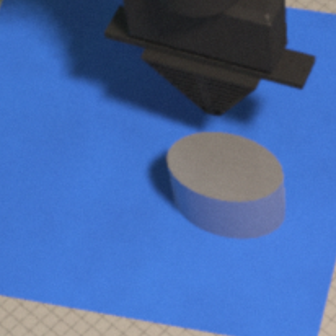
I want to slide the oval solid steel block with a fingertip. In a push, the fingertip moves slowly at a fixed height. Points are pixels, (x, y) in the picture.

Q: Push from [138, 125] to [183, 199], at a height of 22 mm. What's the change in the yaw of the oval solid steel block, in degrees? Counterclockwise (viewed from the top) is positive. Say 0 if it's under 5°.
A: 41
